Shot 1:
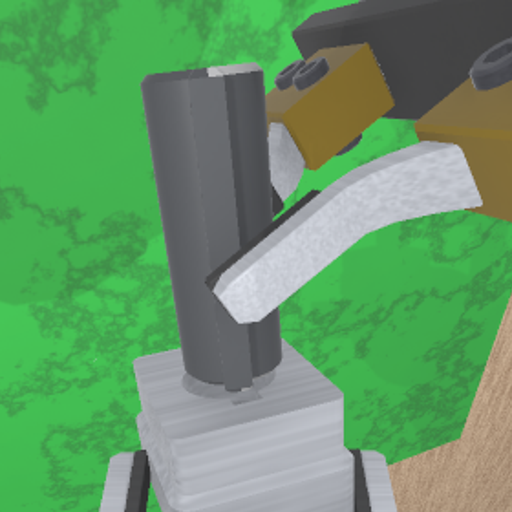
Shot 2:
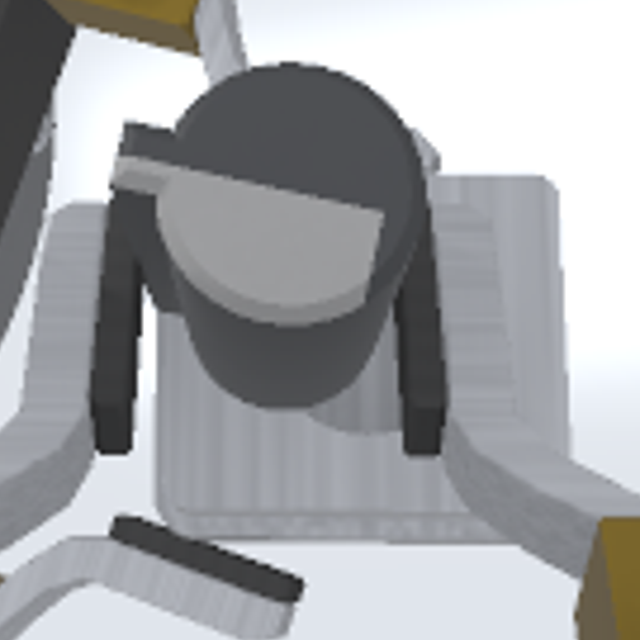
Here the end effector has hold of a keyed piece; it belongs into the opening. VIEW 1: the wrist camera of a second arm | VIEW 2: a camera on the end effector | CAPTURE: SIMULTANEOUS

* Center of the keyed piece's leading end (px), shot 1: [233, 365]
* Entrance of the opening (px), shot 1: [228, 376]
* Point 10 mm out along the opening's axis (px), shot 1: [221, 317]
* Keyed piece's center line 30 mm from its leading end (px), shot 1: [209, 145]
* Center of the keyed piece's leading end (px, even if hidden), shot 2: [283, 316]
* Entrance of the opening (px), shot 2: [365, 336]
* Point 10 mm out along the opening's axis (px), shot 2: [373, 313]
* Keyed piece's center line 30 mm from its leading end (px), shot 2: [288, 223]
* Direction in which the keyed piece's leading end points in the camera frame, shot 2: [0.02, 0.27, 0.96]
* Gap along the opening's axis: 4.7 mm
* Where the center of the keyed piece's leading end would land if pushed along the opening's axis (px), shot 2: [282, 327]
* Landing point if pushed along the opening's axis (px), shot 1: [236, 393]

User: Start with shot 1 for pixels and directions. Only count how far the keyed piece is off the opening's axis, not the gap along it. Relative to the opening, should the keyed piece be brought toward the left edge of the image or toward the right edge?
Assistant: It should be brought toward the left edge.

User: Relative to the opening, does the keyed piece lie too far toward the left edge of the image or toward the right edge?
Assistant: It lies too far toward the right edge.

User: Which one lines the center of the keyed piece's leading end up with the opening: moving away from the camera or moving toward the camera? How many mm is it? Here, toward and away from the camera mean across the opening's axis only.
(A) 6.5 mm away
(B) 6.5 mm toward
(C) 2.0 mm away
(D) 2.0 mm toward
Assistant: A

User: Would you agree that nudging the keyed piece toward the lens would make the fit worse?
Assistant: Yes

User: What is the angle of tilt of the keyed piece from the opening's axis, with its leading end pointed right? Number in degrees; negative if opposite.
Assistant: 0.0

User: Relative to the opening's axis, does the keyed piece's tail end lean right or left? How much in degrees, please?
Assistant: 0.0°

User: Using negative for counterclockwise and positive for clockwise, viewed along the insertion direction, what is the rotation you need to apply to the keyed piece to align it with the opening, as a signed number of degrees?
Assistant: -12.7°

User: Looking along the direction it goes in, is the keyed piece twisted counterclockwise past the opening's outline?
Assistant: No.

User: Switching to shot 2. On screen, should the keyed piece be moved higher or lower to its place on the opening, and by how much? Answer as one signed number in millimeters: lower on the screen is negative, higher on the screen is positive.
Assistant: -0.8 mm

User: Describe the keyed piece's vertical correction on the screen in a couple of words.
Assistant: Move it down
